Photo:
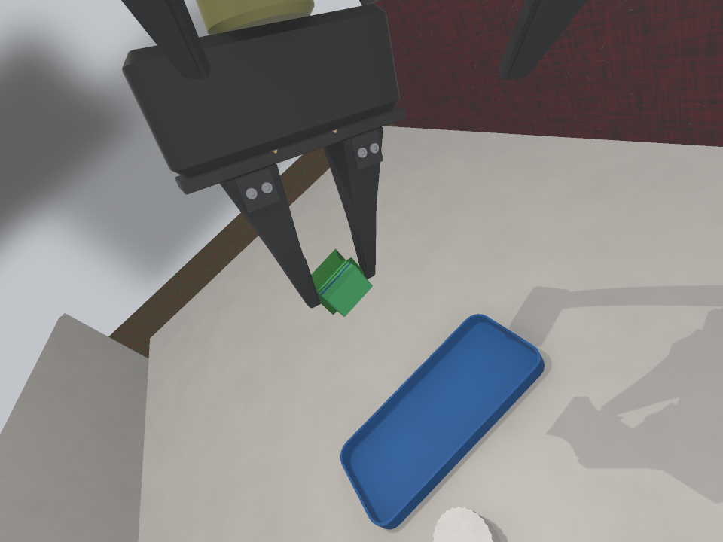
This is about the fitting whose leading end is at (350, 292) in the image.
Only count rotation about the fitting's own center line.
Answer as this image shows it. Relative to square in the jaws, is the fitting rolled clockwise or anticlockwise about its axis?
Anticlockwise

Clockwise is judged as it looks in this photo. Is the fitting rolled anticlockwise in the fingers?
Yes

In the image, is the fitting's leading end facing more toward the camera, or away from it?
Toward

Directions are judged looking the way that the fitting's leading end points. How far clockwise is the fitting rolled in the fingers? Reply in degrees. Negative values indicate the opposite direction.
+23

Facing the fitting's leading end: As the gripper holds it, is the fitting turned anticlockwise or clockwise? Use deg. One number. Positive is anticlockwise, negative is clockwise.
+23
